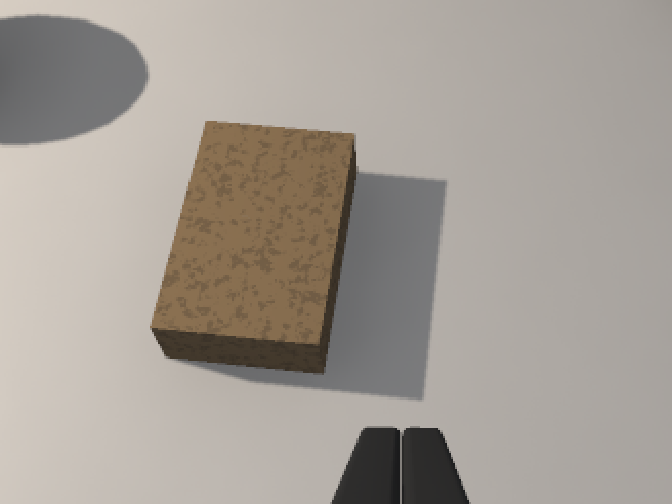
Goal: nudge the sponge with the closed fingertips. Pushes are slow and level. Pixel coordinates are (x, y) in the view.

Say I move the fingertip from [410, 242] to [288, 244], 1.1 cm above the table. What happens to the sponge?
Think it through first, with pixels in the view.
In the view, it goes mostly left.
The center of mass is at [262, 242].
The push's line passes through the center of mass.
Pushing left, through the center of mass, slides it with almost no turn.
Answer: It slides along with almost no turn.
